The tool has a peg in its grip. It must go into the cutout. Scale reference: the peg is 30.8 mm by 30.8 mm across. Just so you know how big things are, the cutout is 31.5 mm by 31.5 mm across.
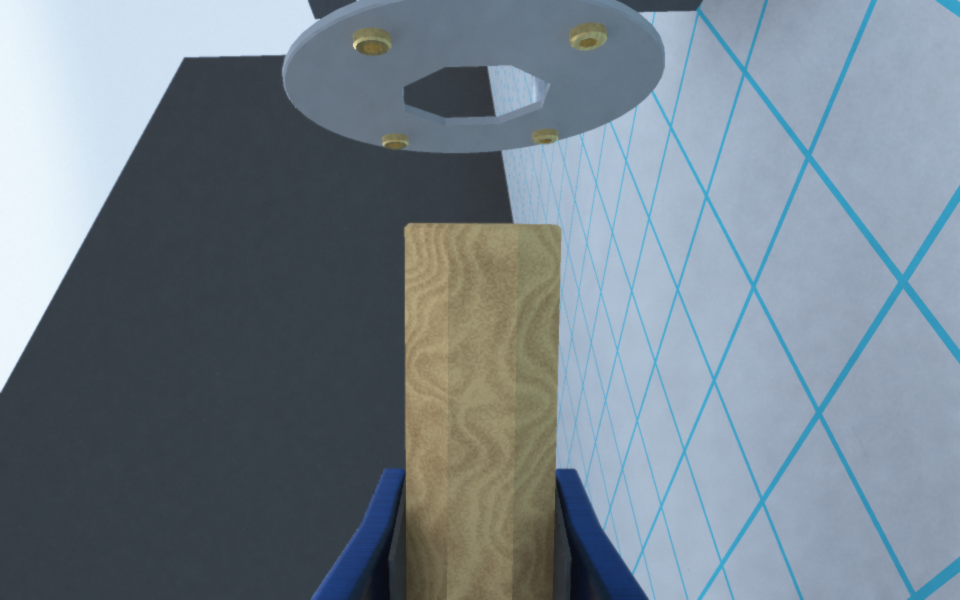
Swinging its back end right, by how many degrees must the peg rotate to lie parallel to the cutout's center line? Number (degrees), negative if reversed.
+3

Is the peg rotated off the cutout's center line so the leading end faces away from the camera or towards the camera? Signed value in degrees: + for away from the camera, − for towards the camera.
-13

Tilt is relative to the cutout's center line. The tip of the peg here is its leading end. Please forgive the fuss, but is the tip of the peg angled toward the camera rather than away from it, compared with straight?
Yes

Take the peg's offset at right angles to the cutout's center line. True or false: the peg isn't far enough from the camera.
True

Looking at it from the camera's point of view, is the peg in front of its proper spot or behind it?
front

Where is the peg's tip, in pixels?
[483, 223]

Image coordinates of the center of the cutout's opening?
[474, 98]

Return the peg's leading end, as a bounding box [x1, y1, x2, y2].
[410, 222, 556, 224]

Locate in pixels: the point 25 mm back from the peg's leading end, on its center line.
[481, 343]

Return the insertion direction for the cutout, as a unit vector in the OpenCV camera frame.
[-0.05, -0.99, 0.10]

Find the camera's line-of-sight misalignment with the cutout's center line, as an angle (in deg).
67

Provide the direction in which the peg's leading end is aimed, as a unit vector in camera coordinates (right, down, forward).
[0.01, -0.99, -0.12]

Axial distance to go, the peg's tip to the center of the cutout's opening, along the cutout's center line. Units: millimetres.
29.4 mm

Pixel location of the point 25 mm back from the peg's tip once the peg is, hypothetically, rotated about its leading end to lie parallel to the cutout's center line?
[489, 345]

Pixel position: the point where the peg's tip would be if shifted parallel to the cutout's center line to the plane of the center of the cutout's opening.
[476, 86]
